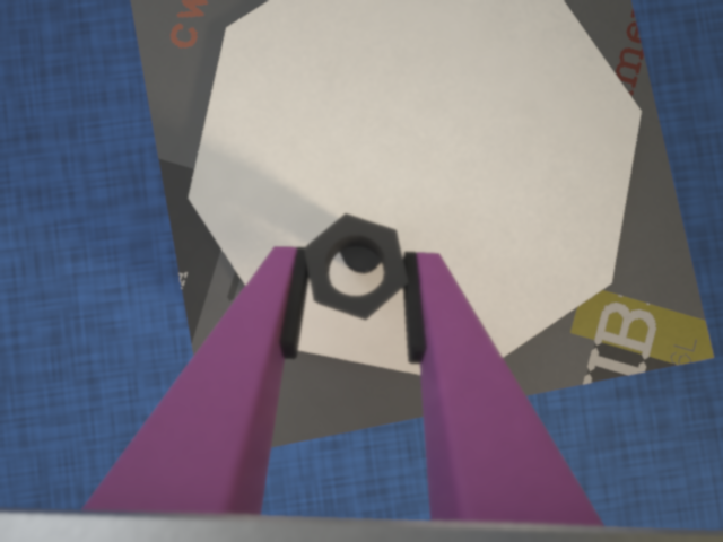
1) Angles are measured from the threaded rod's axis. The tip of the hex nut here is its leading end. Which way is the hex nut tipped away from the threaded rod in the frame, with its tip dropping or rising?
dropping

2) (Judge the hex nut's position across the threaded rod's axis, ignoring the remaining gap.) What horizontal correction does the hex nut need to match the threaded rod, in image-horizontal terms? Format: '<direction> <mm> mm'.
right 1.4 mm

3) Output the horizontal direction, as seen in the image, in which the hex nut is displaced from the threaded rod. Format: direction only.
left

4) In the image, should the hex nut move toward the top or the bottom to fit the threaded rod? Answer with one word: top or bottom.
top

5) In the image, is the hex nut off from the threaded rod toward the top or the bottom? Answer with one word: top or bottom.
bottom

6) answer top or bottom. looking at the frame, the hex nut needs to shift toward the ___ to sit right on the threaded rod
top
